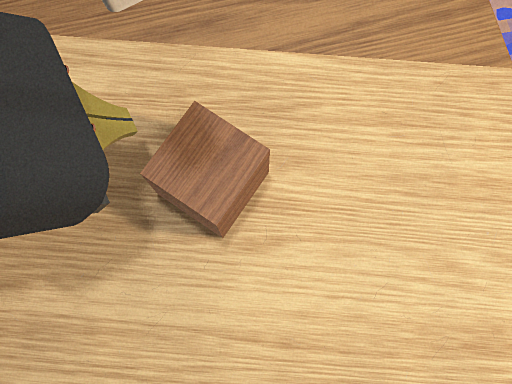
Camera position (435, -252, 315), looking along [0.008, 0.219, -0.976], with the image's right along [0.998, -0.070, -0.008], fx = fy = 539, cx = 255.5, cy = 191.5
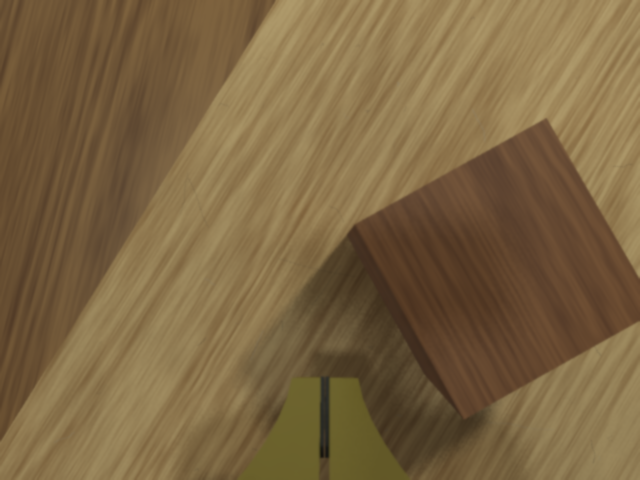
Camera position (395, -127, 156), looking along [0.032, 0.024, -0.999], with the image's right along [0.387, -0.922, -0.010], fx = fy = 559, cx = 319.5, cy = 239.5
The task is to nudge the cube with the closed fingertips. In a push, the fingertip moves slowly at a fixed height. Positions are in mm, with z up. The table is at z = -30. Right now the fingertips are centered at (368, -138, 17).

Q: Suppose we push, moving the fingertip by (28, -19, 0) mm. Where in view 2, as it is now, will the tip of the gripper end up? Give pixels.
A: (439, 305)

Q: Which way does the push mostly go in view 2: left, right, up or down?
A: right

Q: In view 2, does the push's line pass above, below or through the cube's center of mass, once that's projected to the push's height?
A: Through it

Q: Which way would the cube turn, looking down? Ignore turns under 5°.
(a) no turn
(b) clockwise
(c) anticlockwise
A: a
